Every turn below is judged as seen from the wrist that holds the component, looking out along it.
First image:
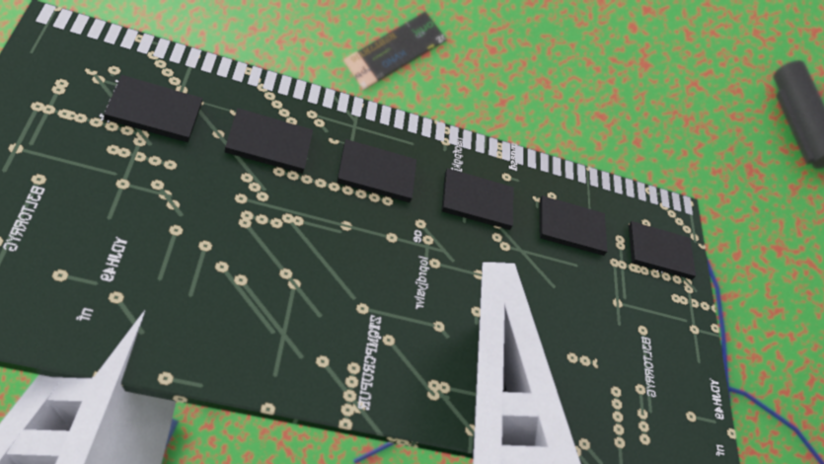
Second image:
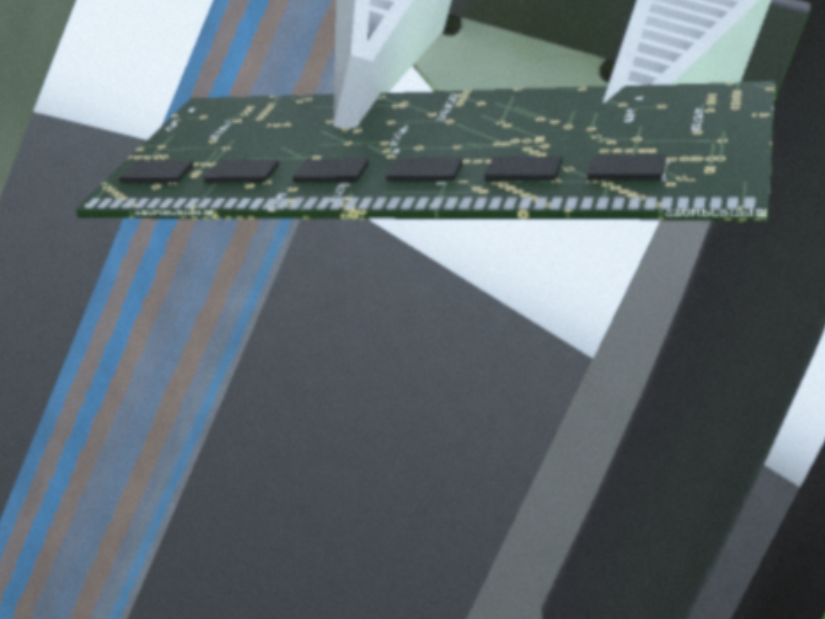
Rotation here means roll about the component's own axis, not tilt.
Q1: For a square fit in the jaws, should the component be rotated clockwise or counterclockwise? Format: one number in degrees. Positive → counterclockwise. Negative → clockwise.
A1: 19.6
